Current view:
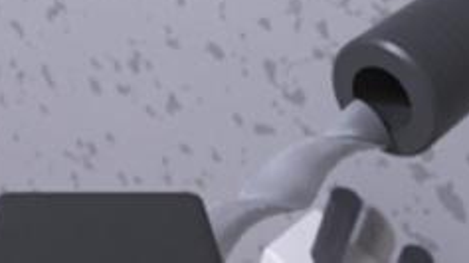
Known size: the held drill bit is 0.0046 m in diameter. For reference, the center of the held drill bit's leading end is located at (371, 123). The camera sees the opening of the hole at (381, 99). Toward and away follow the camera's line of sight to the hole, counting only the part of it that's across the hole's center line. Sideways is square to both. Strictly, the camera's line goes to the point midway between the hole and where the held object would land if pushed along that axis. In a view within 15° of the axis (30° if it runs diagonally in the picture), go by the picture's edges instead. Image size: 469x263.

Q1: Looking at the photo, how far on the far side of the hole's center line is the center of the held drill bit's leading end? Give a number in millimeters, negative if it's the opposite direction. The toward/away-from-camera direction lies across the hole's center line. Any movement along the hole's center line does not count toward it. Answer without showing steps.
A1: +2.1
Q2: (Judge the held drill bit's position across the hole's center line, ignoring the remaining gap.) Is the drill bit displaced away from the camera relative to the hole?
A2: Yes
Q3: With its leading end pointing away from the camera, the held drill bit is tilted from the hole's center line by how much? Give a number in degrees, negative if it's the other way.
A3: -1
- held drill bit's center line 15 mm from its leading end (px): (262, 201)
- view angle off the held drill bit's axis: 44°
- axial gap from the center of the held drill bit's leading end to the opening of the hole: 0.6 mm
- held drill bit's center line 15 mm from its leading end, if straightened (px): (265, 203)
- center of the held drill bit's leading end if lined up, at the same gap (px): (377, 101)
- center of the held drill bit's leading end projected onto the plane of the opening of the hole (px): (375, 120)
